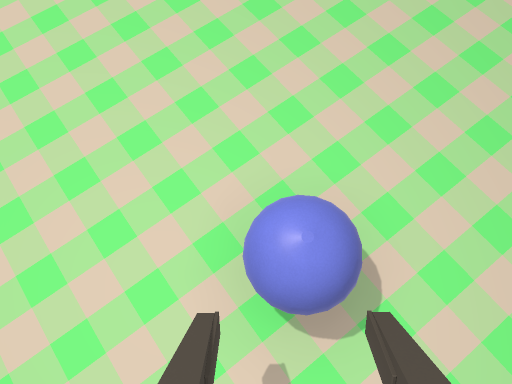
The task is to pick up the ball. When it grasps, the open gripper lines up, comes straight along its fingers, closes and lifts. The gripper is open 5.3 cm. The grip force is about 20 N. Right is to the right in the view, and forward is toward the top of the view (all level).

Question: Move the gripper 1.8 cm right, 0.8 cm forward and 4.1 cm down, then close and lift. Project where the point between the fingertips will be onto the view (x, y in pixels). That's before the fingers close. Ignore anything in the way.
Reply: (324, 312)

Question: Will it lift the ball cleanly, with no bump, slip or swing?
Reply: No
